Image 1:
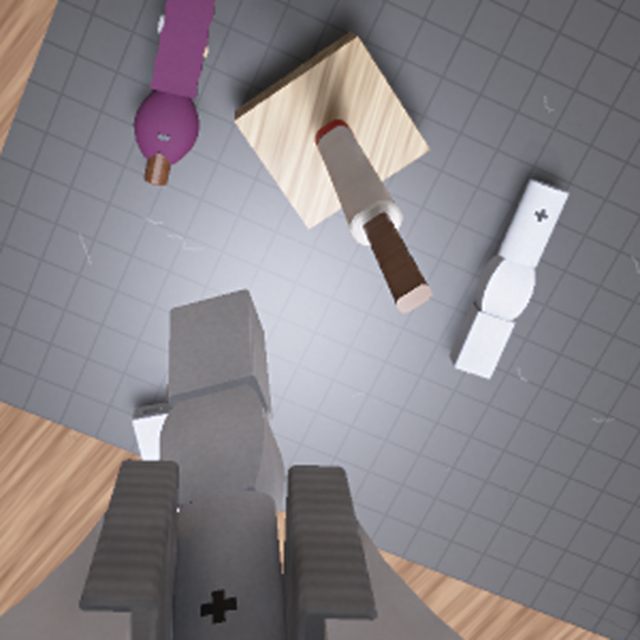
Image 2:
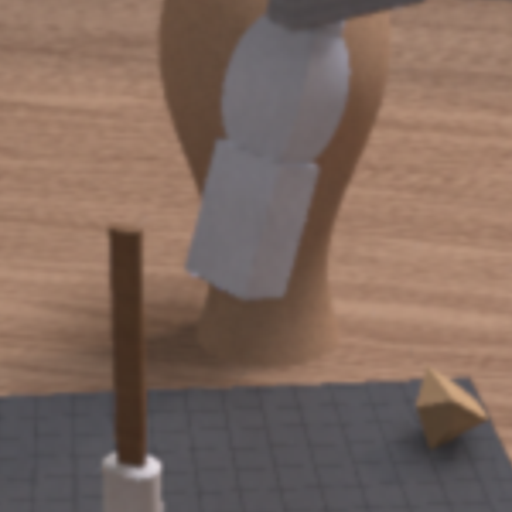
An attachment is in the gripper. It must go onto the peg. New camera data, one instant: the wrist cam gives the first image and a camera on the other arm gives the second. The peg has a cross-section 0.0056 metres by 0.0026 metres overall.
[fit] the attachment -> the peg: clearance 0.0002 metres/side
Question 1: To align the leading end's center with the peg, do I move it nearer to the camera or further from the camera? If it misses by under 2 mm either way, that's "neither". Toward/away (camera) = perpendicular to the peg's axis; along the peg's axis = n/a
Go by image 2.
further

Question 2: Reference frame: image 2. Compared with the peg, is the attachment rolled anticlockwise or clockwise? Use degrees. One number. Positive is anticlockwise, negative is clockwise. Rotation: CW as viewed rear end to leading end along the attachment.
-17

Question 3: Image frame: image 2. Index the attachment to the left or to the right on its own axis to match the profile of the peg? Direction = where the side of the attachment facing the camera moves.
right

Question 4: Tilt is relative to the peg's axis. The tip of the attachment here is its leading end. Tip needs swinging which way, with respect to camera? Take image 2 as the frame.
Away from the camera.

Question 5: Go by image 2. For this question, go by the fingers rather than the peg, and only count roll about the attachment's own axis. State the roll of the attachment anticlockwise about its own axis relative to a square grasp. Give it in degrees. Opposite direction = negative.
+18

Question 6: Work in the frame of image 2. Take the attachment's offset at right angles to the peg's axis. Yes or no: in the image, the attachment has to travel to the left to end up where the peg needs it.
Yes

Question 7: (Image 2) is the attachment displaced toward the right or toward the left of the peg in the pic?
toward the right
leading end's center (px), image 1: (217, 320)
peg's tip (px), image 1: (414, 298)
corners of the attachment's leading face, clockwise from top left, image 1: (168, 308), (247, 286), (265, 333), (188, 353)
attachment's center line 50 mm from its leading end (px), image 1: (228, 600)
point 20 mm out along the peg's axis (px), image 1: (439, 348)
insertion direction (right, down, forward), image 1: [-0.01, -0.31, 0.95]
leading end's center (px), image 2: (233, 284)
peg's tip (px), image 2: (125, 227)
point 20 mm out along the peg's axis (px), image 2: (121, 105)
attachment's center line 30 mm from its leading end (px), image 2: (288, 79)
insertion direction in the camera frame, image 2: [-0.02, 0.87, 0.49]
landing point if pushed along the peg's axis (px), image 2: (233, 295)
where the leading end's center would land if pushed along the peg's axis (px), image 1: (217, 317)
